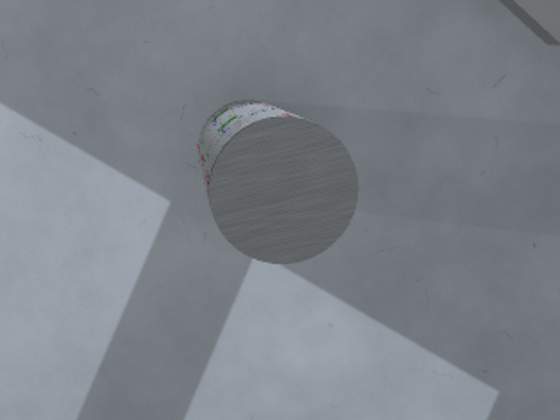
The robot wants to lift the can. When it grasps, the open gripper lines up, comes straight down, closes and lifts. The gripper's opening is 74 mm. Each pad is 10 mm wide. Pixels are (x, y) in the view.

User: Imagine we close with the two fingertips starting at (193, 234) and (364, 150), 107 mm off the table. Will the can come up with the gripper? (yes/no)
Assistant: yes
